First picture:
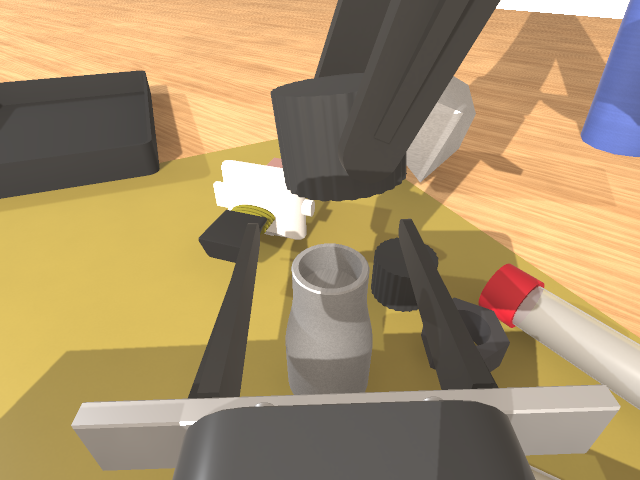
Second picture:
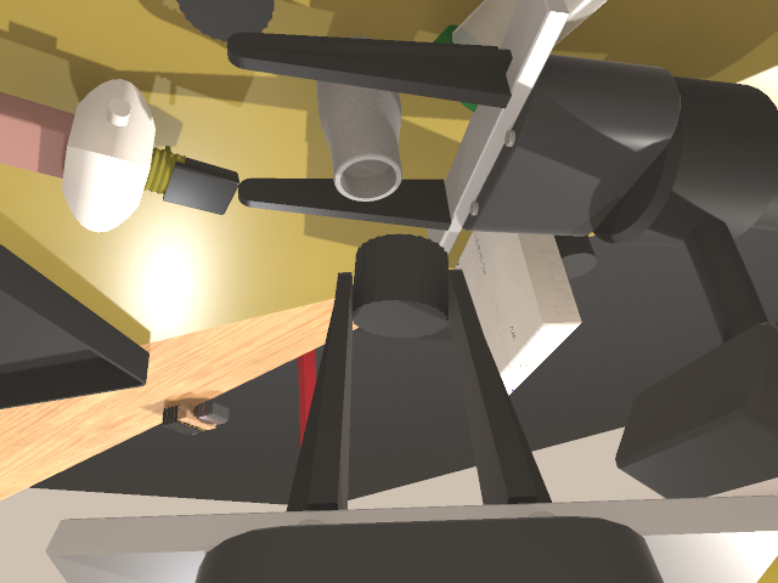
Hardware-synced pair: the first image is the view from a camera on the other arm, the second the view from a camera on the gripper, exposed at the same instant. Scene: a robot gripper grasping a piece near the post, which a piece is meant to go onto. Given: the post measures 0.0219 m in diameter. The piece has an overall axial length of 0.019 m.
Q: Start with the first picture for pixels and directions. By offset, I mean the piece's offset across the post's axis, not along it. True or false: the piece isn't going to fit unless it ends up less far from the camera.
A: False
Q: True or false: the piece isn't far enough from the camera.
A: True
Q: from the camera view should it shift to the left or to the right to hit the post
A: to the left
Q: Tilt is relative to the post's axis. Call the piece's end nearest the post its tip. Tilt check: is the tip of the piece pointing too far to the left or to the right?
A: right
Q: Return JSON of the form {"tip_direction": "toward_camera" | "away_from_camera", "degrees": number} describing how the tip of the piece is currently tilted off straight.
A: {"tip_direction": "toward_camera", "degrees": 7.7}
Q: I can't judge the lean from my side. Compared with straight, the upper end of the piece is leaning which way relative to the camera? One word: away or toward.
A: away
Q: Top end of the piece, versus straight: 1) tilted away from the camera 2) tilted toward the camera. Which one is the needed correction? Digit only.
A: 2
